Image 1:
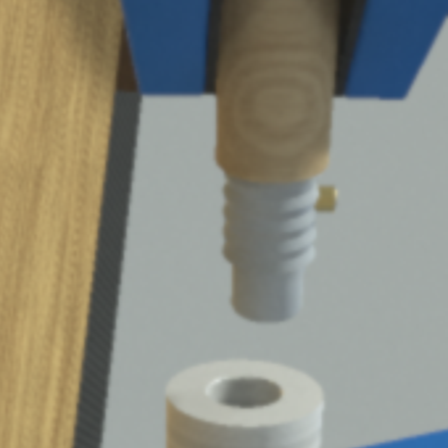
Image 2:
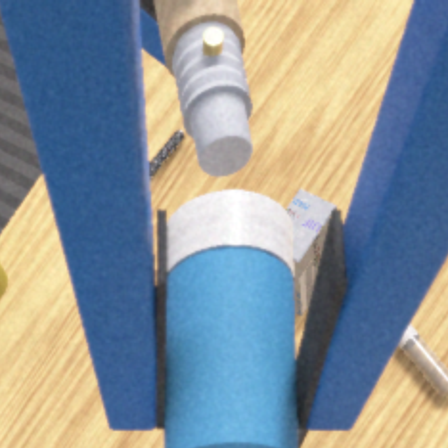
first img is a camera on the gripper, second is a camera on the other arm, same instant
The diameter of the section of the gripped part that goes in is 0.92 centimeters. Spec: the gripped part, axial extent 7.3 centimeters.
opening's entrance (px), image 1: (244, 391)
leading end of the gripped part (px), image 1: (266, 305)
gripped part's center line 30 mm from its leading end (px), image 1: (275, 78)
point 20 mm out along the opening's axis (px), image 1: (249, 248)
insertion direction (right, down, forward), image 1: [-0.02, 0.89, 0.46]
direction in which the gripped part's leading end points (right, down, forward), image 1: [-0.01, 0.80, 0.60]
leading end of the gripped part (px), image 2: (225, 156)
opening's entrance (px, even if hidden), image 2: (227, 235)
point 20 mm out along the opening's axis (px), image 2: (226, 126)
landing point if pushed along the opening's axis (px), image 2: (226, 225)
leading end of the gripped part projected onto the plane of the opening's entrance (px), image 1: (262, 392)
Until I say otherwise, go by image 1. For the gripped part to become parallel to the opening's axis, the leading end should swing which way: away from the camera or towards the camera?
towards
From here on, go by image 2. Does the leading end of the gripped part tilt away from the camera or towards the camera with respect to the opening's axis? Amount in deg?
0 deg
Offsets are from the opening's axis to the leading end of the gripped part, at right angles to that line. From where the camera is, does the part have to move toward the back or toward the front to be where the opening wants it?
back
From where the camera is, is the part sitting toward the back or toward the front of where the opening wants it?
front
